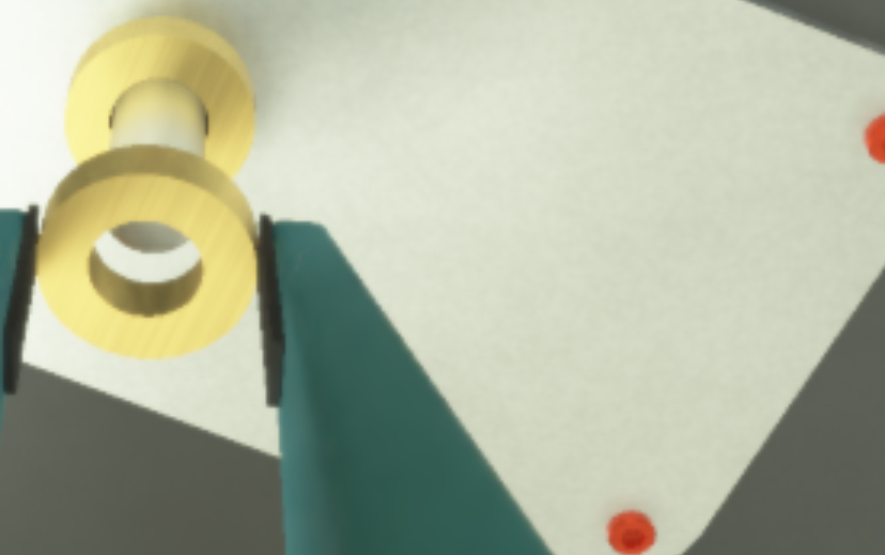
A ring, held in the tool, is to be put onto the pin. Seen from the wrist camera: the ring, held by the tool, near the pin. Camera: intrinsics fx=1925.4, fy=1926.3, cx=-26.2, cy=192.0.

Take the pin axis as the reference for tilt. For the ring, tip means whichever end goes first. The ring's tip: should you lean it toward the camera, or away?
away
